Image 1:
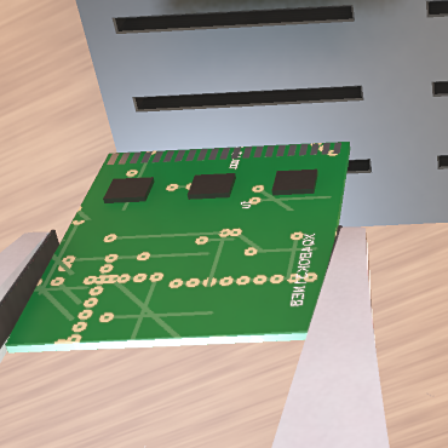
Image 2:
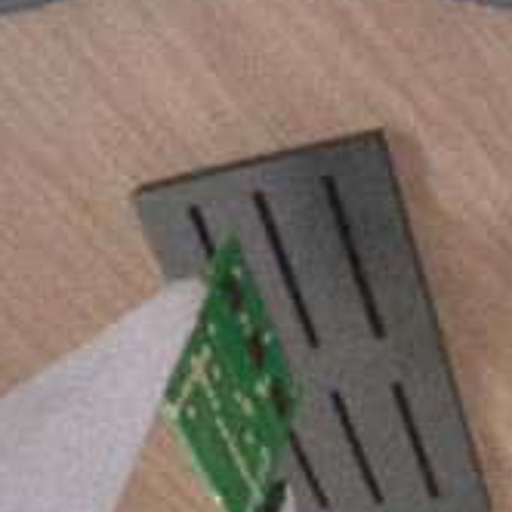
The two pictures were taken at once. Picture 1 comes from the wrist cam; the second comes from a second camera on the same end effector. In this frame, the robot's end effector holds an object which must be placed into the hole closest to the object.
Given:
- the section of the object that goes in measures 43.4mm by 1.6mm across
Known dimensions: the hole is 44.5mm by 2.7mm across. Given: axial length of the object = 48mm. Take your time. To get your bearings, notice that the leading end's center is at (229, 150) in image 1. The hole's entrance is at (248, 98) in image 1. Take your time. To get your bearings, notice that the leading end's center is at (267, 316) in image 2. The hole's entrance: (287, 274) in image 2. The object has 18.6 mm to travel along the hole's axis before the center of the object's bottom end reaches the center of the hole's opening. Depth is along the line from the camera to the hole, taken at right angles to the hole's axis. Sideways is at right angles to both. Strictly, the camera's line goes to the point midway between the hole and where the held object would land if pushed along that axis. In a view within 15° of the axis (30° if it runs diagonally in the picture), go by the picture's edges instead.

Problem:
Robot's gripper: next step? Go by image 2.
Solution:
It's lined up and straight, so slide it straight in.
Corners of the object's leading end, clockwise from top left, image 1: (110, 152), (348, 140), (349, 148), (112, 159)
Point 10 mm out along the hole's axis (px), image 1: (239, 125)
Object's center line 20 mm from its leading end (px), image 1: (206, 218)
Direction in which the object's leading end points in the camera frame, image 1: [0.00, -0.51, 0.86]
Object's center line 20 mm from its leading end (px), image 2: (242, 371)
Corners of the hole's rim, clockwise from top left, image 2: (251, 193), (262, 190), (320, 347), (311, 348)
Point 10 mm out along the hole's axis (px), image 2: (277, 296)
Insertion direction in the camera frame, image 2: [0.08, -0.52, 0.85]
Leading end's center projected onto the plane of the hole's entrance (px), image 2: (287, 273)
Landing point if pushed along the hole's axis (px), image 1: (247, 98)
